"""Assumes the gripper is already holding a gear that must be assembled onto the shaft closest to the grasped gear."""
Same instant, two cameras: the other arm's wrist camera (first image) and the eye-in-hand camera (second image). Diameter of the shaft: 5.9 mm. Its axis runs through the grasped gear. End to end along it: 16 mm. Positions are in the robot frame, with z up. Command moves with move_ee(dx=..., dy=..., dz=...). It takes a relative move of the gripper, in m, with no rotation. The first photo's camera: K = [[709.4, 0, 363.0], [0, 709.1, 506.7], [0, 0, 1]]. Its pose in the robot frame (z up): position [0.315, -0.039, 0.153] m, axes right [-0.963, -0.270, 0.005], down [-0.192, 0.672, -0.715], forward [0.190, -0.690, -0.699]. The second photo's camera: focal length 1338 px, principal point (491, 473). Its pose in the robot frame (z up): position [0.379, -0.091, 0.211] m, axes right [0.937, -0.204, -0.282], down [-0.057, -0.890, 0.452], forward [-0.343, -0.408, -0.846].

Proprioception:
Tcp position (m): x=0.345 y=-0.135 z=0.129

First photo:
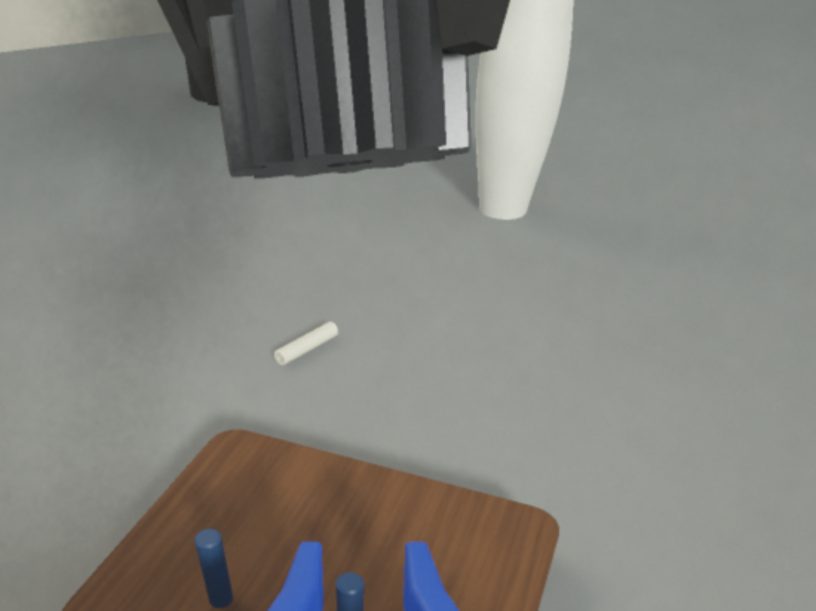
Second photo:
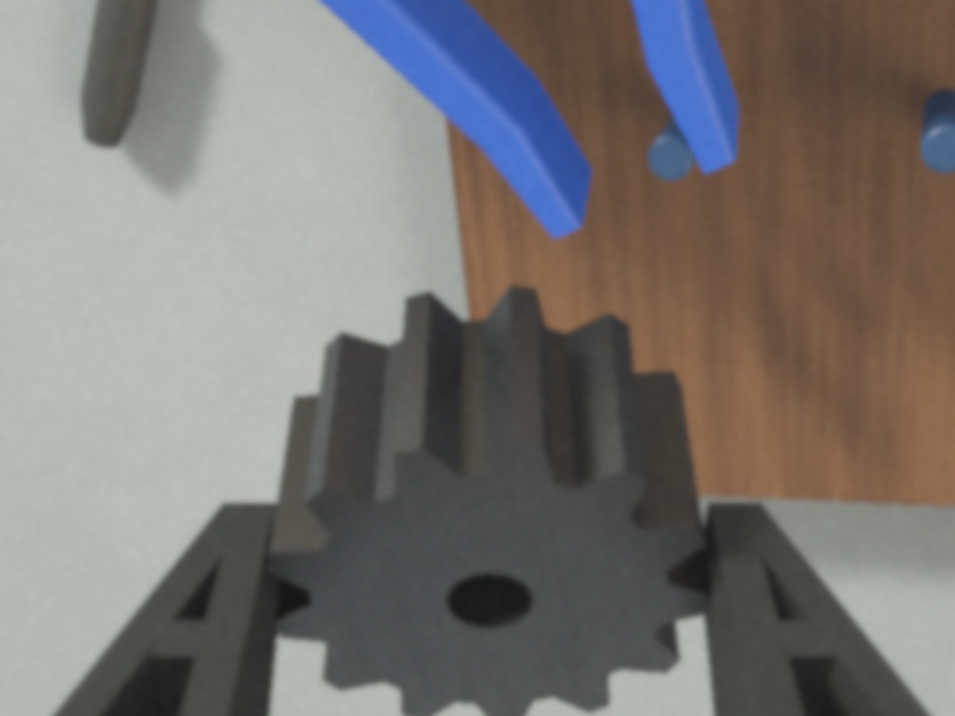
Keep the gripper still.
move_ee(dx=0.000, dy=0.000, dz=0.000)
